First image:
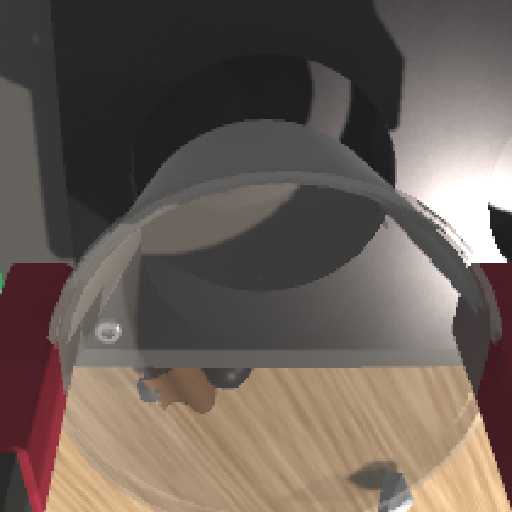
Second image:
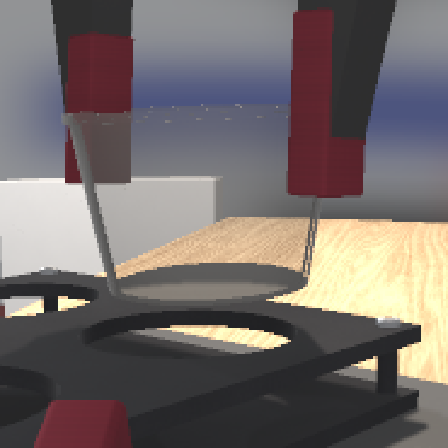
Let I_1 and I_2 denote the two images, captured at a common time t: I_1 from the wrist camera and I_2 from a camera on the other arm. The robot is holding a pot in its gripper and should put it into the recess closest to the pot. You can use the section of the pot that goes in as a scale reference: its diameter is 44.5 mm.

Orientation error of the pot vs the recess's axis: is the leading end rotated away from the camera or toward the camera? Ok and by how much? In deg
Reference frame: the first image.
Away, 2 degrees
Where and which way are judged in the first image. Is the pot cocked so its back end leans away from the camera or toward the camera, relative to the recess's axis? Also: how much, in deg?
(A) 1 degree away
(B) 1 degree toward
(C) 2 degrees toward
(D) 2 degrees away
C
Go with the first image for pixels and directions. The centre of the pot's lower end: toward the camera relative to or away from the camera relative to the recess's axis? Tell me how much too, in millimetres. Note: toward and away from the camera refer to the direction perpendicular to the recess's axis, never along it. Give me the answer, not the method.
Away, 6 mm
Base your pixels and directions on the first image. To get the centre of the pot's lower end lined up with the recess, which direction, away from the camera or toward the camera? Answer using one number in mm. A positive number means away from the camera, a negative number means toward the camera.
-6
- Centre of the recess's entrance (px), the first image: (264, 181)
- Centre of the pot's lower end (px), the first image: (263, 240)
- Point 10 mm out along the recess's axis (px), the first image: (267, 208)
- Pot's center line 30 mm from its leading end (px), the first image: (273, 342)
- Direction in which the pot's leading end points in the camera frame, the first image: [0.00, -0.51, 0.86]
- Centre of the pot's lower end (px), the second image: (208, 283)
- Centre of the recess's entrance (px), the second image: (188, 331)
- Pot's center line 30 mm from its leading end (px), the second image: (204, 150)
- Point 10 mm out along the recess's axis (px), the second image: (187, 287)
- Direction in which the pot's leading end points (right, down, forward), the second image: [0.01, 0.94, 0.33]
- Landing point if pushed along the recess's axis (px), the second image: (209, 326)
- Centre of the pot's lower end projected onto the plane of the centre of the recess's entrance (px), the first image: (260, 212)
